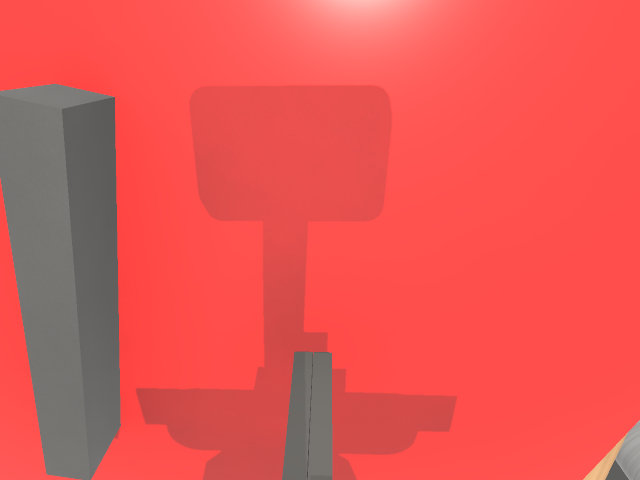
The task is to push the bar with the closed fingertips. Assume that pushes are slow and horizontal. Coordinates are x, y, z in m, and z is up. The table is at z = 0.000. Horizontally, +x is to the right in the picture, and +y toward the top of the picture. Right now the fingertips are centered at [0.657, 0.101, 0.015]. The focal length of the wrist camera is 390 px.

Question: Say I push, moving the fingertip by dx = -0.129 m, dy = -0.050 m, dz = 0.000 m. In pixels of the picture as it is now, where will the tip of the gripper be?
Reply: [1, 447]

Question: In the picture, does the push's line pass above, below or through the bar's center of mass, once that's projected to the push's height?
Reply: Below it

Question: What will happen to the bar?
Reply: It slides, and turns clockwise by about 25° (seen from above).

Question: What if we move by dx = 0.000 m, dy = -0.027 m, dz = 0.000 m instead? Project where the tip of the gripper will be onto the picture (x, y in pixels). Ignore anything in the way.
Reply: [313, 413]

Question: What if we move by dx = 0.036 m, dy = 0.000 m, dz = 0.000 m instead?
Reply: [417, 362]
